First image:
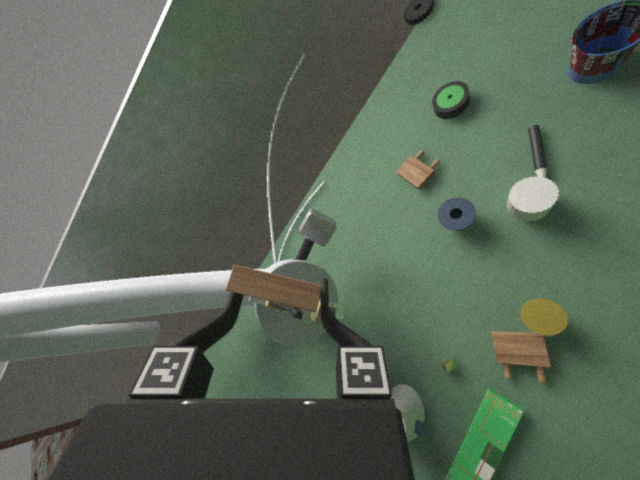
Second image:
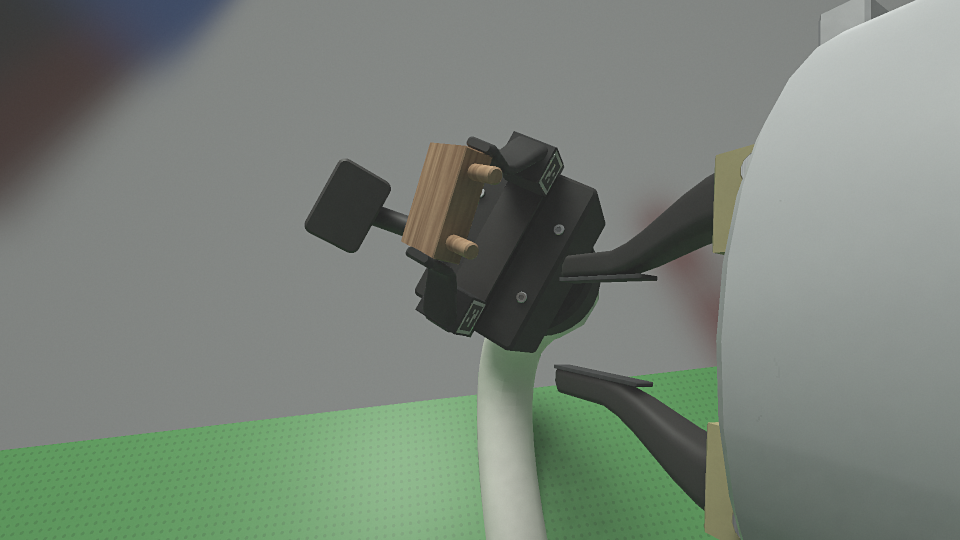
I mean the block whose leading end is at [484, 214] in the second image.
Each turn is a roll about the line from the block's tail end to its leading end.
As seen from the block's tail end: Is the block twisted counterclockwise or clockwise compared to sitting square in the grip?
Clockwise
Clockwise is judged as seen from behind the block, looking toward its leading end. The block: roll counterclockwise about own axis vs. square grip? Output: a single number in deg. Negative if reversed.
-13
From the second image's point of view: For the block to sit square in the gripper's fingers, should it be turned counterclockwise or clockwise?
Clockwise
